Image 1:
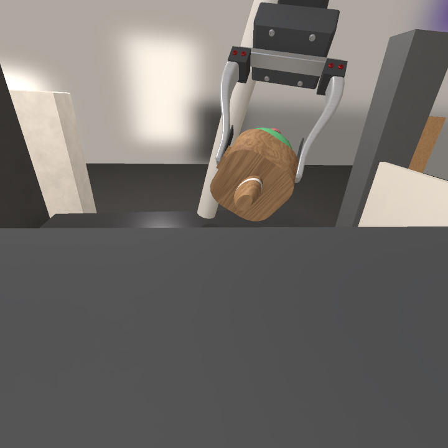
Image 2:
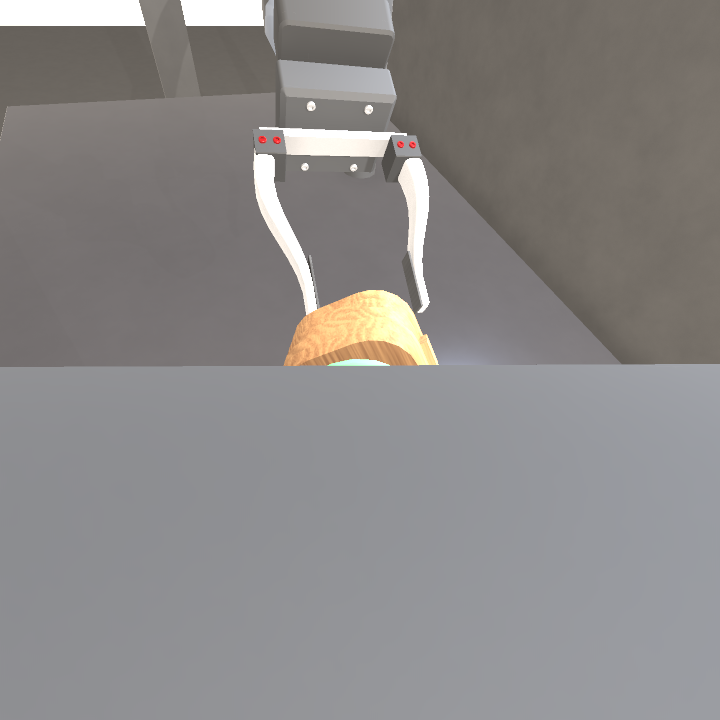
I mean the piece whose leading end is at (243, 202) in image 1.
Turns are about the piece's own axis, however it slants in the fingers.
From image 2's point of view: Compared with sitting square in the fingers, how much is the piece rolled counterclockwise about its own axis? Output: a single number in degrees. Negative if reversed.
24
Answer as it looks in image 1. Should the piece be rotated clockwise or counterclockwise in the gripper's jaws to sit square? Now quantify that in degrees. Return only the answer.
24° counterclockwise
